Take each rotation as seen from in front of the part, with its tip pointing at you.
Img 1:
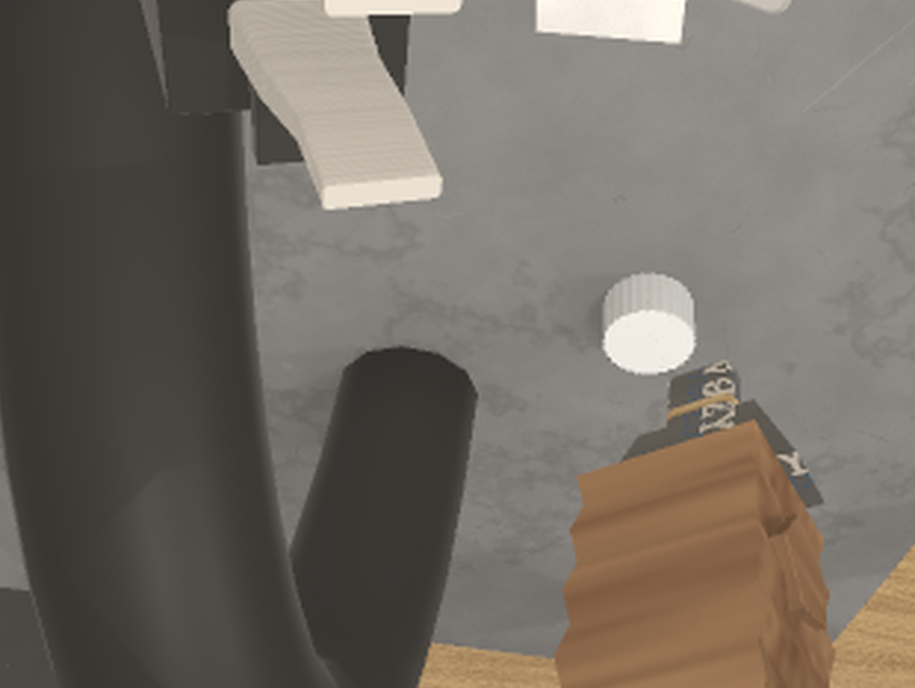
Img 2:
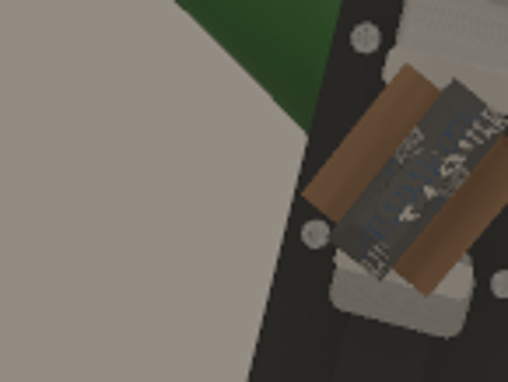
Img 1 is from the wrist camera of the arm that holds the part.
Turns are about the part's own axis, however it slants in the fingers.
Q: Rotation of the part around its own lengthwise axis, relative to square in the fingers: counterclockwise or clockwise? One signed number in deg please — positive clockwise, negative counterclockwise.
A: +24
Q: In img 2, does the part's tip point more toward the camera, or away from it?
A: toward
